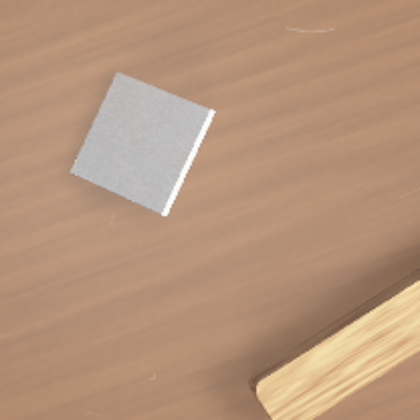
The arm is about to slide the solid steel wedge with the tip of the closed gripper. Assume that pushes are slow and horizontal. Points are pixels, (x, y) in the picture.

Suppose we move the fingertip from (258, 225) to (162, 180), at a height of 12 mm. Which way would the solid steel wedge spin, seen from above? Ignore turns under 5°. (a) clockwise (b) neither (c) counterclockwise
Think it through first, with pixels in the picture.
In the picture, it goes mostly left.
The center of mass is at (152, 148).
The push's line passes below the center of mass.
Pushing left, below the center of mass, turns it clockwise.
Answer: a
